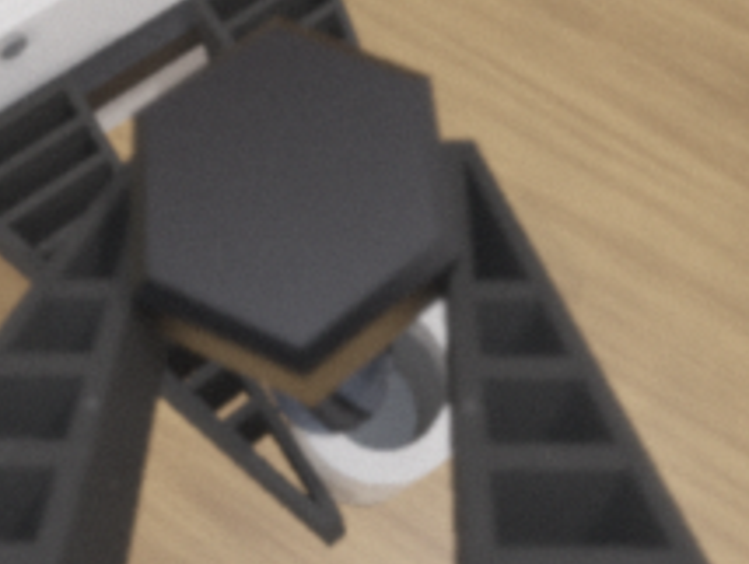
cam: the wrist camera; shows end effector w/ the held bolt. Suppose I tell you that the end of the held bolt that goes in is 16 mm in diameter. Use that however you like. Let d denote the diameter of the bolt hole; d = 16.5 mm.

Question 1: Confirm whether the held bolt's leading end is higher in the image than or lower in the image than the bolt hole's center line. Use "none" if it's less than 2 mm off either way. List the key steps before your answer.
Tip at (329, 367), bolt hole at (383, 376)
Gap along the axis ≈ 1.5 mm
Pushed straight in, it lands at (329, 369)
Its miss has a component of 7.0 px toward the top of the picture
Scale that way ≈ 8.83 px/mm
Offset = 7.0 / 8.83 = 0.8 mm
Final answer: none
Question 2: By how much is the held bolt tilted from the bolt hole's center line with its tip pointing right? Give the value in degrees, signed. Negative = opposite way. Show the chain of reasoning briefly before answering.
Tip at (329, 367)
50 mm back along its center line: (304, 248)
If it were straight, that would be at (353, 281)
The difference has a component of 50.1 px left
At about 11.04 px/mm, that's 50.1 / 11.04 = 4.5 mm
Its tail end leans asin(4.5 / 50) = 5° that way, so its tip points right
Final answer: 5
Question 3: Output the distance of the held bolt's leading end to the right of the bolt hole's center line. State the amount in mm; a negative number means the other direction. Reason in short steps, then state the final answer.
Tip at (329, 367), bolt hole at (383, 376)
Gap along the axis ≈ 1.5 mm
Pushed straight in, it lands at (329, 369)
Its miss has a component of 54.3 px left
Scale that way ≈ 7.93 px/mm
Offset = 54.3 / 7.93 = 6.8 mm
Final answer: -6.8
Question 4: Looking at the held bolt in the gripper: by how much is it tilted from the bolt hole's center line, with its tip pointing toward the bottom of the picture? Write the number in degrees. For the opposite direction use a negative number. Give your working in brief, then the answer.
Tip at (329, 367)
50 mm back along its center line: (304, 248)
If it were straight, that would be at (353, 281)
The difference has a component of 32.5 px toward the top of the picture
At about 11.7 px/mm, that's 32.5 / 11.7 = 2.8 mm
Its tail end leans asin(2.8 / 50) = 3° that way, so its tip points toward the bottom of the picture
Final answer: 3
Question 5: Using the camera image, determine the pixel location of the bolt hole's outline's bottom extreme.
(384, 452)
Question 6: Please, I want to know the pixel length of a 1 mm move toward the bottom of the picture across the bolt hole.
8.8
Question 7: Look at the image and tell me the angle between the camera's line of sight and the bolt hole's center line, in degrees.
9°
